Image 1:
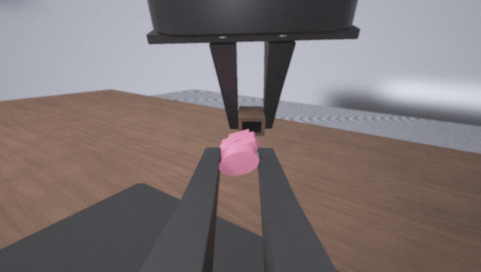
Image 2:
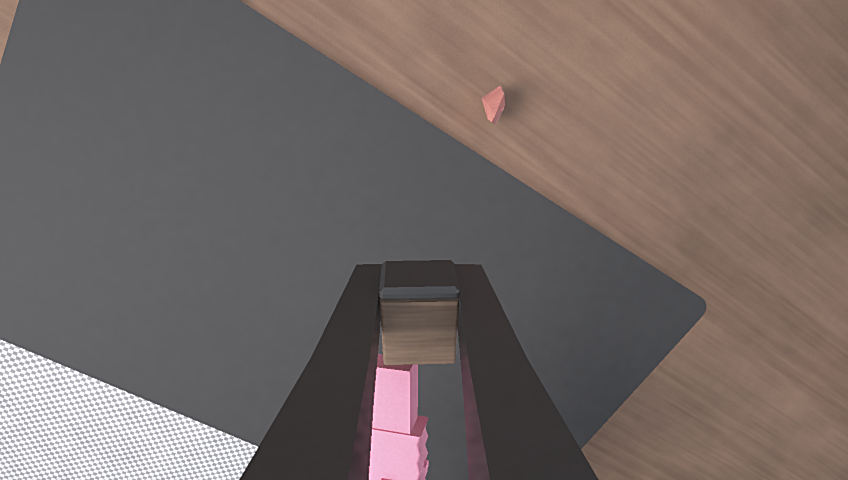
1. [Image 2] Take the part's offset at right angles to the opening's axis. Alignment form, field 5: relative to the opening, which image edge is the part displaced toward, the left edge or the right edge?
Left edge
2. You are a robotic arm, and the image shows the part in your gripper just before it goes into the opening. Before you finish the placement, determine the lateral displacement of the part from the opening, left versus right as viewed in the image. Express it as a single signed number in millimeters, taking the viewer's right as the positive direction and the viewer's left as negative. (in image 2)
-8 mm
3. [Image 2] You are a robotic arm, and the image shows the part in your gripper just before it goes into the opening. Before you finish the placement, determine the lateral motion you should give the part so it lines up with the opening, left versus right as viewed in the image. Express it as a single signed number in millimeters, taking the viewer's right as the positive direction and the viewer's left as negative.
+8 mm
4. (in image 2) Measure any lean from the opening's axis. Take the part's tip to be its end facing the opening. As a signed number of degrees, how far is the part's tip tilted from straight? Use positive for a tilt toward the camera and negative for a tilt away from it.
-19°
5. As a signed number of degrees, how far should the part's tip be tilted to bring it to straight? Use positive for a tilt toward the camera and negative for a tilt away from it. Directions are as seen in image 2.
+19°
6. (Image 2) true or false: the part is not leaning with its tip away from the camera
false
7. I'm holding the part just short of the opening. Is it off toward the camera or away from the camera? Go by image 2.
It's off away from the camera.
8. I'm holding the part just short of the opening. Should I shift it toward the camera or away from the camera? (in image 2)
I should shift it toward the camera.
